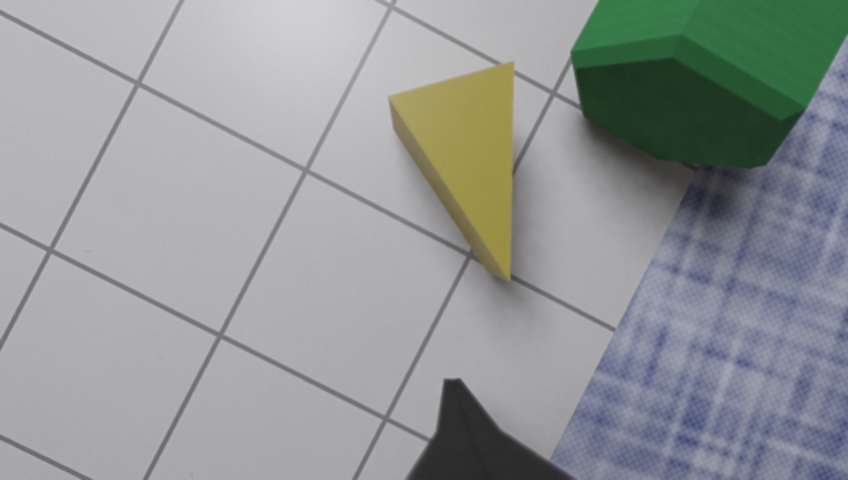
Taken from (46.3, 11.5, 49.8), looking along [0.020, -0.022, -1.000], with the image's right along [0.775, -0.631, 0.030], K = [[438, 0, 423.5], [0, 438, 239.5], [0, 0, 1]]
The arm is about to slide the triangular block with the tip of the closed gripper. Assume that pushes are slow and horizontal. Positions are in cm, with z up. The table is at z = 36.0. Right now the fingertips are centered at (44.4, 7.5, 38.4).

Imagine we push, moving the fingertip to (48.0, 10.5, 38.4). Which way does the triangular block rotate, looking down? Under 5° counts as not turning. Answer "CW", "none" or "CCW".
CCW

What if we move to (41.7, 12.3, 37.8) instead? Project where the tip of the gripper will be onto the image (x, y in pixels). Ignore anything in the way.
(263, 321)
